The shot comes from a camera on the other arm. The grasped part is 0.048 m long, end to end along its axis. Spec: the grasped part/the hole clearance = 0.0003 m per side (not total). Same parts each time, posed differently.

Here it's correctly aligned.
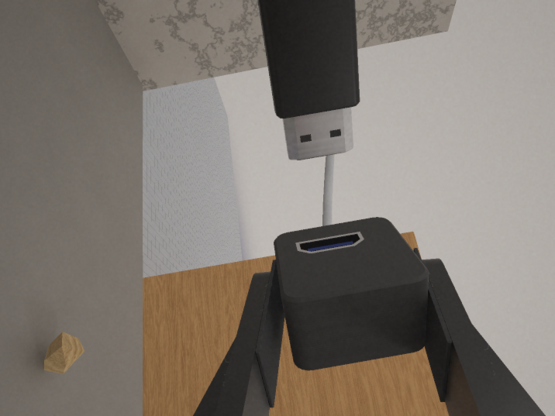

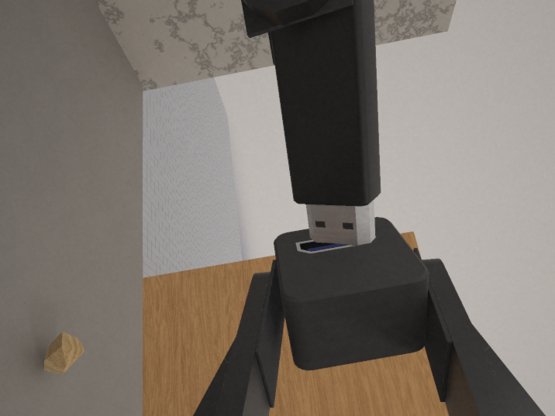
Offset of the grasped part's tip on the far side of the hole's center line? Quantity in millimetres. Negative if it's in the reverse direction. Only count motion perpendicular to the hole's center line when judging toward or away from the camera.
-10

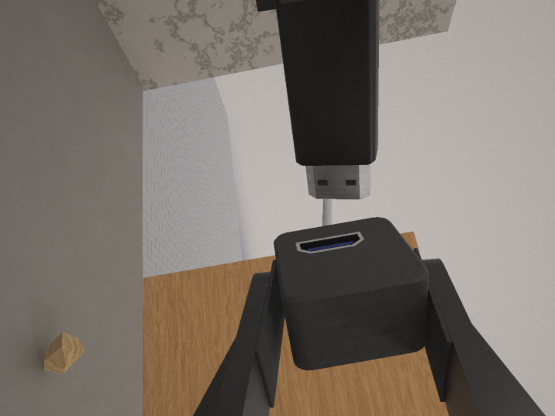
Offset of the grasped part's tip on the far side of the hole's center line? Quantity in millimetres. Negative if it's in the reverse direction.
0

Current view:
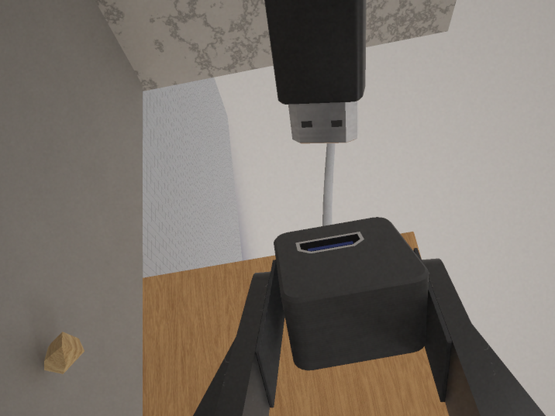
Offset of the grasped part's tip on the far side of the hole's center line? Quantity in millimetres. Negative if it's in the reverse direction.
+2

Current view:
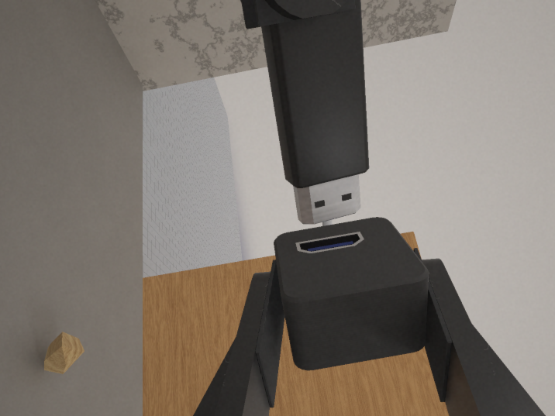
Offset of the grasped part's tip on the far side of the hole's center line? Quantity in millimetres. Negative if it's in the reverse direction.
-5

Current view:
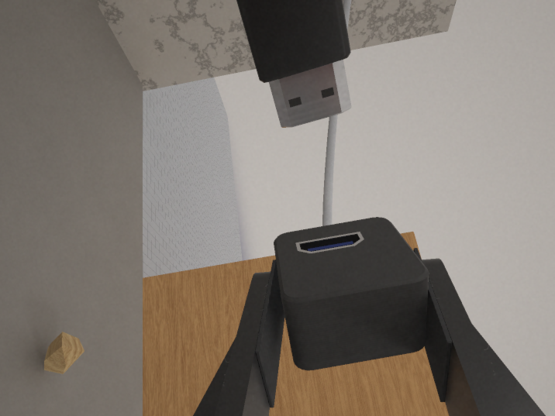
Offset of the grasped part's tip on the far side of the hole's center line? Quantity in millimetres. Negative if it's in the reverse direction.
-4

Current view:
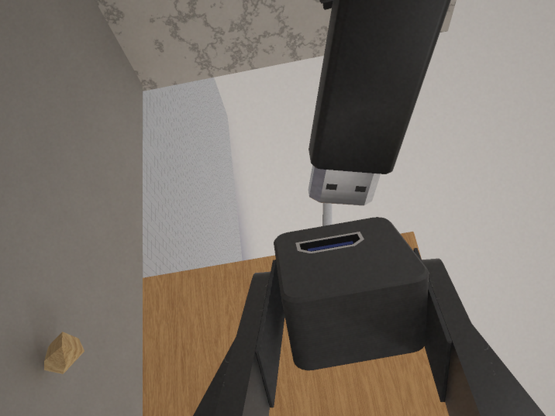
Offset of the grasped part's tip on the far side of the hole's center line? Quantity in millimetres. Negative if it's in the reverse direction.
-3

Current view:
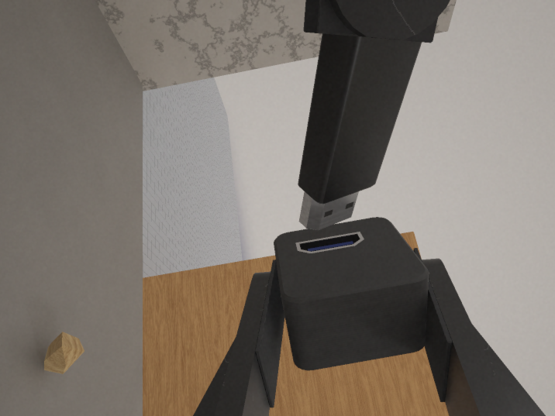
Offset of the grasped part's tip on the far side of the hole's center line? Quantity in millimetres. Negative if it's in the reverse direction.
-2
